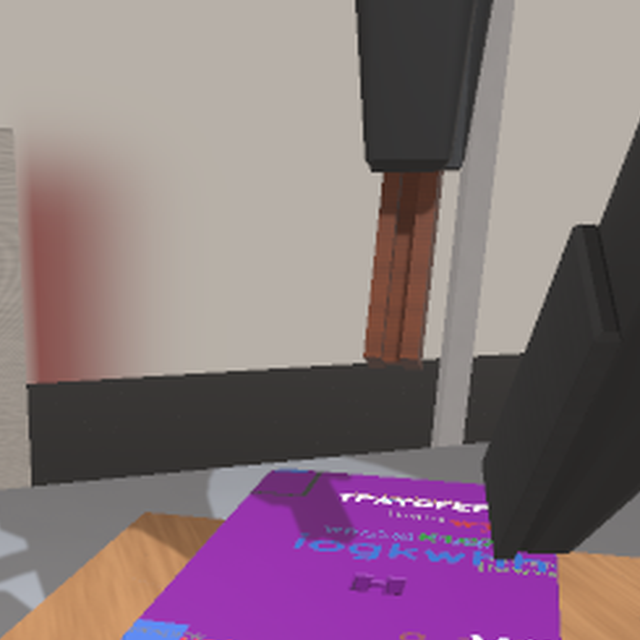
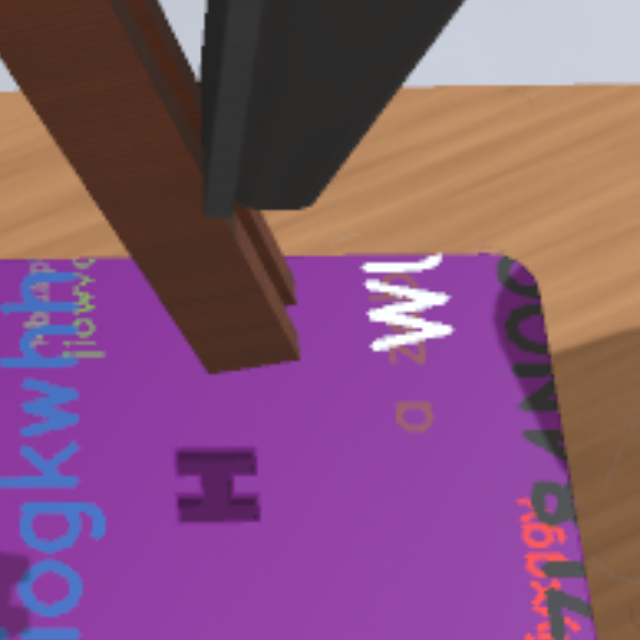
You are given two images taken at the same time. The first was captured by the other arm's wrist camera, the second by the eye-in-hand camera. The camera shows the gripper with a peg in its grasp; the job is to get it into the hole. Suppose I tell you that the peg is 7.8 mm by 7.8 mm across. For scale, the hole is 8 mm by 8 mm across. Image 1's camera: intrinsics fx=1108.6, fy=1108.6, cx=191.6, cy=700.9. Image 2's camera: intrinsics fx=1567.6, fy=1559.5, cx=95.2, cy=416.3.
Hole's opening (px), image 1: x=377, y=583
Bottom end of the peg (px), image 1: x=392, y=363
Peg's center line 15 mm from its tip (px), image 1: x=404, y=258
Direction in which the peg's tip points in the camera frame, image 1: [-0.09, 0.99, 0.11]
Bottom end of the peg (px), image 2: x=252, y=326
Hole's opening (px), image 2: x=216, y=484
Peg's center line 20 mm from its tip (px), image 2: x=182, y=204
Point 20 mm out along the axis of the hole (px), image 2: x=231, y=397
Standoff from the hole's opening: 34.6 mm
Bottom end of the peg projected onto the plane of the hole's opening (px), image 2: x=222, y=490
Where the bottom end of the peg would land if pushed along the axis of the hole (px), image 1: x=373, y=584
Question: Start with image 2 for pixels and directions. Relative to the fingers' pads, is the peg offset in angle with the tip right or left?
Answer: Right
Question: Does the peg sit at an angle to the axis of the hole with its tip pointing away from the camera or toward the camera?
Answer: Away
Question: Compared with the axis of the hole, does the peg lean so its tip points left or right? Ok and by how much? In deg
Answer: Right, 19°
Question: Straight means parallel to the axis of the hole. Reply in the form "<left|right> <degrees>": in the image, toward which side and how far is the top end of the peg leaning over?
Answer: left 19
